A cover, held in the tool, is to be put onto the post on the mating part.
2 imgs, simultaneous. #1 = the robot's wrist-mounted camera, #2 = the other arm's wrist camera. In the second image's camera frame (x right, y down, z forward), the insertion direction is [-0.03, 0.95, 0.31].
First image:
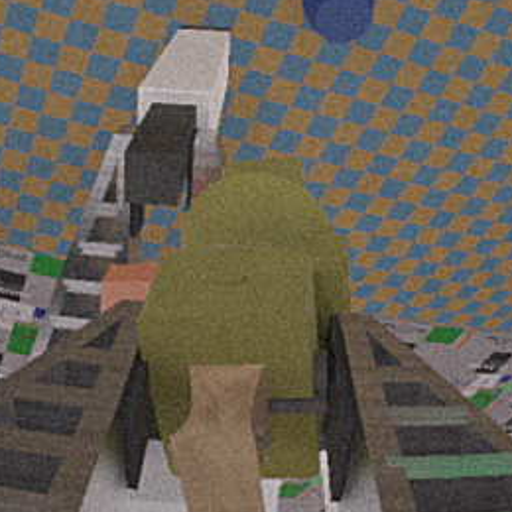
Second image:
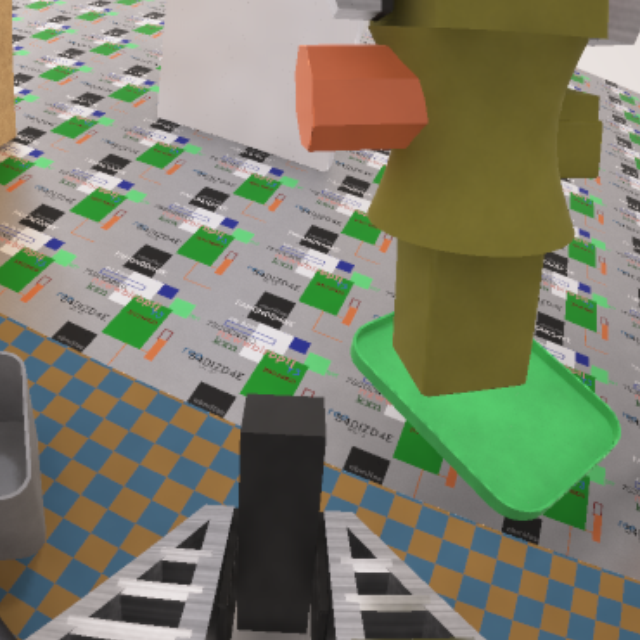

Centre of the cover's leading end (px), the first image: (267, 194)
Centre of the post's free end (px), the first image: (151, 179)
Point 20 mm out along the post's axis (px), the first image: (136, 215)
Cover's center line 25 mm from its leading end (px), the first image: (257, 255)
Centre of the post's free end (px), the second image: (284, 413)
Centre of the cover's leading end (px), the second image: (457, 364)
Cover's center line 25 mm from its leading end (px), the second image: (470, 205)
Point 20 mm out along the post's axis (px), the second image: (290, 289)
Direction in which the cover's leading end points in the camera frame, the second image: [0.03, 0.92, 0.39]
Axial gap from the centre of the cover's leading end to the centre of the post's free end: 8.7 mm
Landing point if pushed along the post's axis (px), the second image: (449, 414)
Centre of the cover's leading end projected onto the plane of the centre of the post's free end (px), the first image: (267, 179)
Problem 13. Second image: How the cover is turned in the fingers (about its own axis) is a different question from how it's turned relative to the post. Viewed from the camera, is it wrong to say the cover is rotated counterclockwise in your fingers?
No
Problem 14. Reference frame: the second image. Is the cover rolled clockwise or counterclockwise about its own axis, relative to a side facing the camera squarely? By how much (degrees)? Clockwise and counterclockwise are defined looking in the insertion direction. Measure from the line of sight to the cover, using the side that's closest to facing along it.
Counterclockwise, 23.9°
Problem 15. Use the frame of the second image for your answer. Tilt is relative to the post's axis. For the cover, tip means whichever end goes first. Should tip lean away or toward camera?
toward
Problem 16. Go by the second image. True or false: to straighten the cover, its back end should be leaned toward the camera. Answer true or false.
false
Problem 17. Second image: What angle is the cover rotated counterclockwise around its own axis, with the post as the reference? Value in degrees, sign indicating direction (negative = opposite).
9.1
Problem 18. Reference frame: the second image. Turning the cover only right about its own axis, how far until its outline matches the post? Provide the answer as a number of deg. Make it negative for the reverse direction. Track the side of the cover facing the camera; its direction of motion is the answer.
-9.1
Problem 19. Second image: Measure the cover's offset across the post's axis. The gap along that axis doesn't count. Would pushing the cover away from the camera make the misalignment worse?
Yes
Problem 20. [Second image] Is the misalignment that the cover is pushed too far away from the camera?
Yes
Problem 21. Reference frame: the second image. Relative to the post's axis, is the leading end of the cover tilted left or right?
Right
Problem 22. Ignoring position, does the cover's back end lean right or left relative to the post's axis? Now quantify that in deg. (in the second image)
Left, 2.8°
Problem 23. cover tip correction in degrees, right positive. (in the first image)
-2.7
